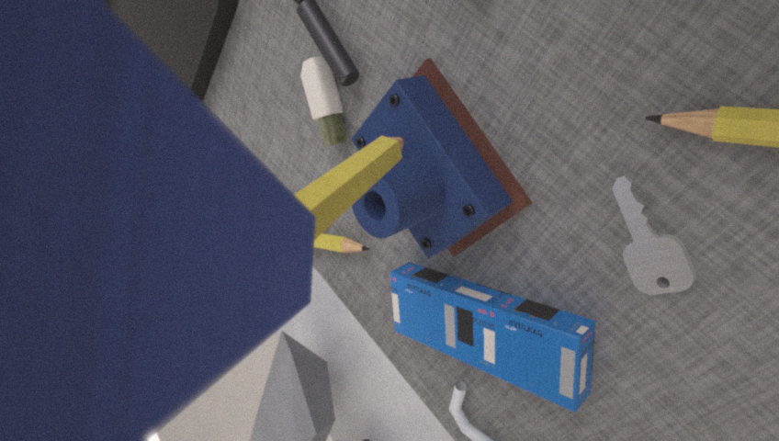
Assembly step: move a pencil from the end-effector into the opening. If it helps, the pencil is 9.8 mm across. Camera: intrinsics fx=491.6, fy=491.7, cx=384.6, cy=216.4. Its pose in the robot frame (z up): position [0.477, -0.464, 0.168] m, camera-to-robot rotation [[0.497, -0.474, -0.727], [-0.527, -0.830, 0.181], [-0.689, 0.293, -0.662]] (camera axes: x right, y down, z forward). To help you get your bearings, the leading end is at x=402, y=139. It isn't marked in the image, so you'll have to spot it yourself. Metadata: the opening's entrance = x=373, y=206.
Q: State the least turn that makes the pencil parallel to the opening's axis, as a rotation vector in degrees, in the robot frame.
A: [-18, -21, 0]
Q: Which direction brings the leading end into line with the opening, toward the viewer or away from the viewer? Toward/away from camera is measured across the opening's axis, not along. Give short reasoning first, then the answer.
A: Leading end at x=402, y=139, opening at x=373, y=206
Gap along the axis ≈ 4.9 mm
Pushed straight in, it lands at x=412, y=136
Its miss has a component of 60.0 px toward the viewer
Scale that way ≈ 2.01 px/mm
Offset = 60.0 / 2.01 = 29.9 mm
Answer: away
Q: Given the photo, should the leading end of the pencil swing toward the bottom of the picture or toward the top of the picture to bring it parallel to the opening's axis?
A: down
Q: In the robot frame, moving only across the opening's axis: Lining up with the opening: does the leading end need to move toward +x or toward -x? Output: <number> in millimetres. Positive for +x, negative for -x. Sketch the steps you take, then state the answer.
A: Move toward the bottom of the picture ≈ 18.4 mm, along [-0.34, -0.94, 0.00]
Move away from the viewer ≈ 29.9 mm, along [-0.94, 0.34, 0.00]
x: 18.4 × -0.34 + 29.9 × -0.94 = -34.4 mm
Answer: -34.4
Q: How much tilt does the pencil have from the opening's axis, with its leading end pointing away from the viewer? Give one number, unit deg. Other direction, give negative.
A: 26
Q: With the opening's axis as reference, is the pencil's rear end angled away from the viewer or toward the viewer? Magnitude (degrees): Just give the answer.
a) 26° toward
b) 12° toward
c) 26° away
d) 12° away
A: a
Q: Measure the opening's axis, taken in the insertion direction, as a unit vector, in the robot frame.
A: [0.00, 0.00, -1.00]
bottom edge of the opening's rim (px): x=378, y=220
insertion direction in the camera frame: [0.69, -0.29, 0.66]
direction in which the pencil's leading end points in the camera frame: [0.28, -0.34, 0.90]
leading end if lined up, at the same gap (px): x=363, y=210
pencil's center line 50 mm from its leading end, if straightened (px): x=268, y=177
